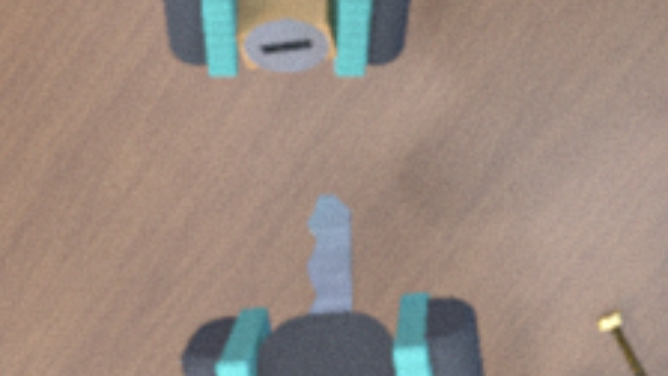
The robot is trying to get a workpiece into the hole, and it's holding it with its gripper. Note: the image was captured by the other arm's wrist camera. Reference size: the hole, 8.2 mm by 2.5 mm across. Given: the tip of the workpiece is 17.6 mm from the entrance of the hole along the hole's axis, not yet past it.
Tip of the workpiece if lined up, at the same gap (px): (286, 140)
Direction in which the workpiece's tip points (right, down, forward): [0.01, -0.81, 0.59]
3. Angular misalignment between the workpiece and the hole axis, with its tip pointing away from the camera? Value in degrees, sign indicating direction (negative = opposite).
0
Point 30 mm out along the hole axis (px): (286, 213)
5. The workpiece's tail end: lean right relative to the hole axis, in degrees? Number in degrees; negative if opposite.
-1
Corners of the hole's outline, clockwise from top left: (259, 45), (310, 38), (313, 48), (263, 54)
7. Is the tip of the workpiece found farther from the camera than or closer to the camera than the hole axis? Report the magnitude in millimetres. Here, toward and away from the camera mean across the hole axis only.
Farther, 17.3 mm
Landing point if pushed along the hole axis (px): (325, 107)
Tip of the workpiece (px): (327, 198)
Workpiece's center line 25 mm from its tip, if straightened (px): (329, 344)
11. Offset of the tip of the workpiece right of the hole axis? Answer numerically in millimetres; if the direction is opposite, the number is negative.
6.2
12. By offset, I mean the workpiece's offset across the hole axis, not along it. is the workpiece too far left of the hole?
no
